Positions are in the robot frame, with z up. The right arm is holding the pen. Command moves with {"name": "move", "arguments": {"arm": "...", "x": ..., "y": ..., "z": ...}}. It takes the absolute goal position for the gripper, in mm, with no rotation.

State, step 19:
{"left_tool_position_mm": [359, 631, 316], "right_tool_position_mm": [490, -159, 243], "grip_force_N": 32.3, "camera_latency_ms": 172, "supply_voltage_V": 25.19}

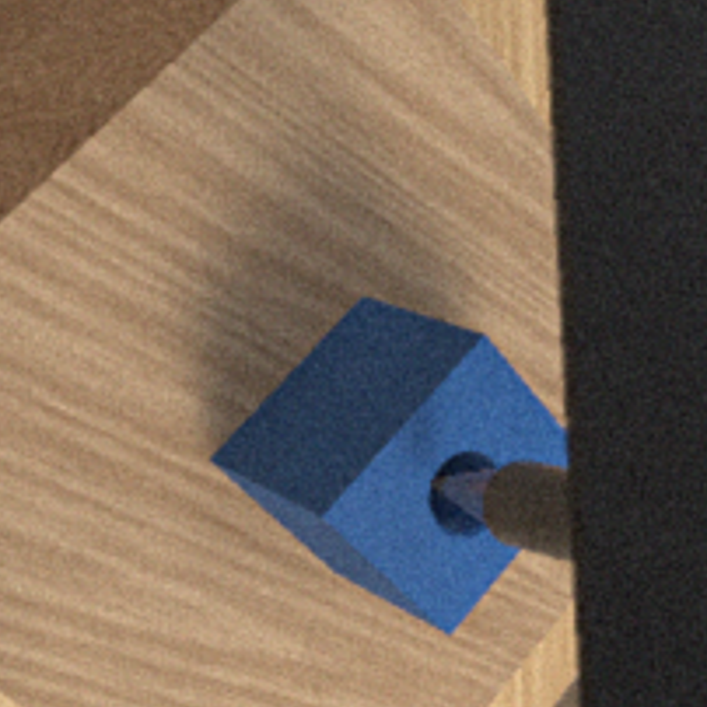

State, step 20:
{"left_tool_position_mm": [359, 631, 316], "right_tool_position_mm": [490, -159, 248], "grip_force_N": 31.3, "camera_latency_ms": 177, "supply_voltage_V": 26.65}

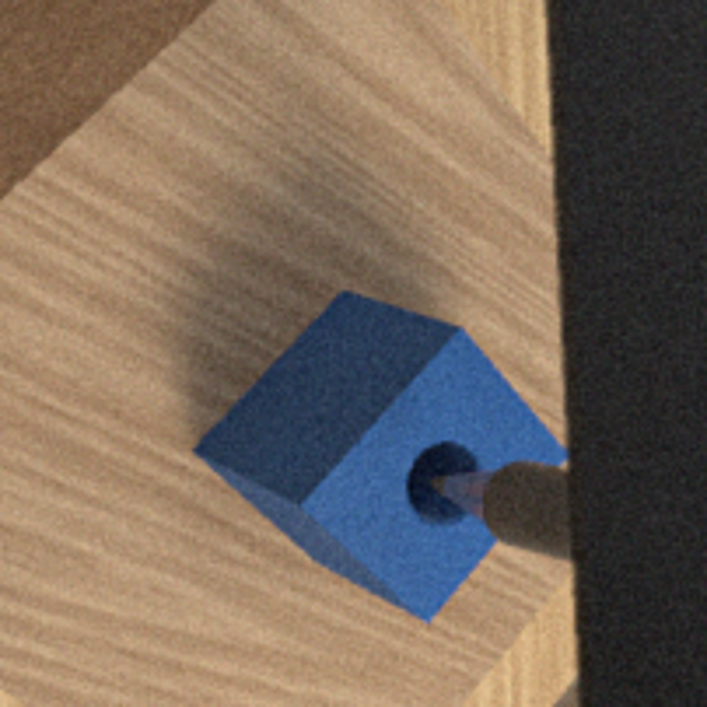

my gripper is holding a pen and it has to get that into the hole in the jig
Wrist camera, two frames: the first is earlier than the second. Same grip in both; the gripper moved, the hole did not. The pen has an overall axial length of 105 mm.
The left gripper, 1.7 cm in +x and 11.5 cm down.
{"name": "move", "arguments": {"arm": "left", "x": 376, "y": 631, "z": 201}}

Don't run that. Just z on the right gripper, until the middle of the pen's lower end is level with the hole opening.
{"name": "move", "arguments": {"arm": "right", "x": 490, "y": -159, "z": 240}}
